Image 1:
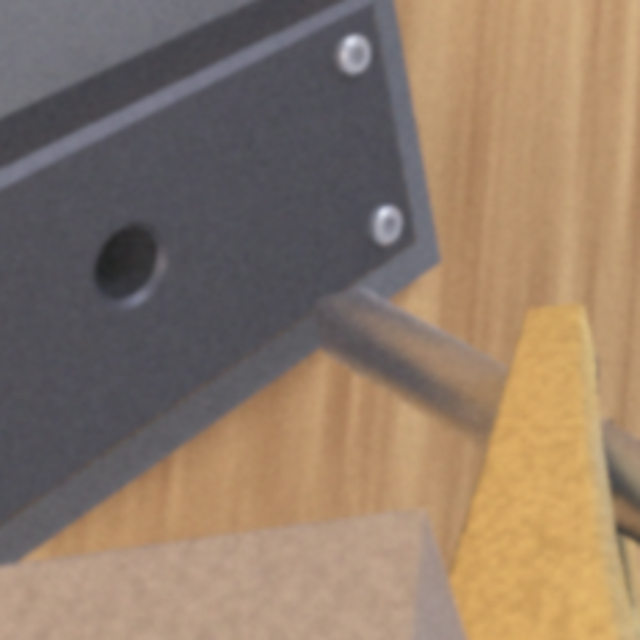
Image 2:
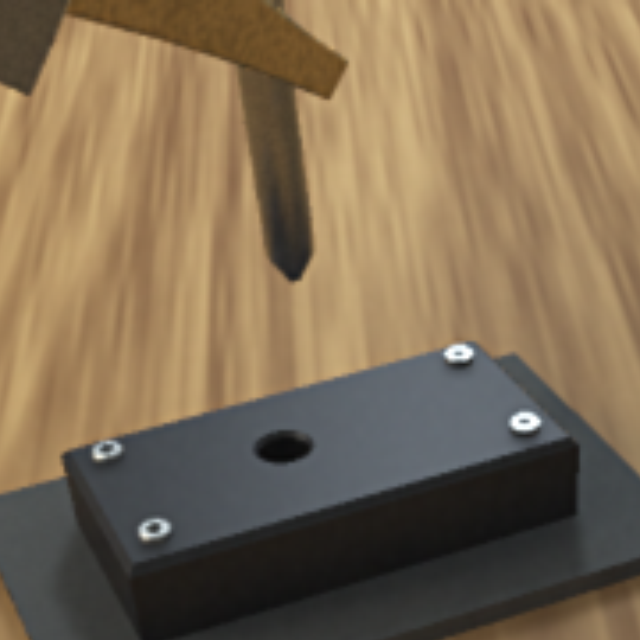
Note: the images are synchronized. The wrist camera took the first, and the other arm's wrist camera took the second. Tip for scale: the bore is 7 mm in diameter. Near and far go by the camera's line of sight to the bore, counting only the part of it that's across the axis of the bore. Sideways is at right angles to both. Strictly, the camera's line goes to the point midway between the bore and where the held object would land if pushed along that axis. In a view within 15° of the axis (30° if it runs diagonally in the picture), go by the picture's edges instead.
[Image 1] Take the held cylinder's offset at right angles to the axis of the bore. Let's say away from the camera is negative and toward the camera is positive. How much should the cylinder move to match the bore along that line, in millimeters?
+3 mm
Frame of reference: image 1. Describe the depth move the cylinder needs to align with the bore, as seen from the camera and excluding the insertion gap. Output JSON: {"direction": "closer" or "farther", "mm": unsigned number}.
{"direction": "closer", "mm": 3}
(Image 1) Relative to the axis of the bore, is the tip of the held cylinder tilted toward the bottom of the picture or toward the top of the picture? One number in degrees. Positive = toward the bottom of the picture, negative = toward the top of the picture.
-6
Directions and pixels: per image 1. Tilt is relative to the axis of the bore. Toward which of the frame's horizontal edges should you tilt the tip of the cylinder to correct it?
Toward the bottom edge
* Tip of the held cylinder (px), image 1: [321, 307]
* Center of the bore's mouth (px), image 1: [130, 265]
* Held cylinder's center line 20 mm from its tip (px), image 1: [480, 399]
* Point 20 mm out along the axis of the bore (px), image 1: [263, 320]
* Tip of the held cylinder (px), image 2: [294, 277]
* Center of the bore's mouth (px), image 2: [283, 446]
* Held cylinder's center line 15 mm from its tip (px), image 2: [277, 163]
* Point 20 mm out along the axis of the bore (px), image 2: [266, 307]
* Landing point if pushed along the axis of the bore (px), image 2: [311, 439]
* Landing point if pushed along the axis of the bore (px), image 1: [165, 247]
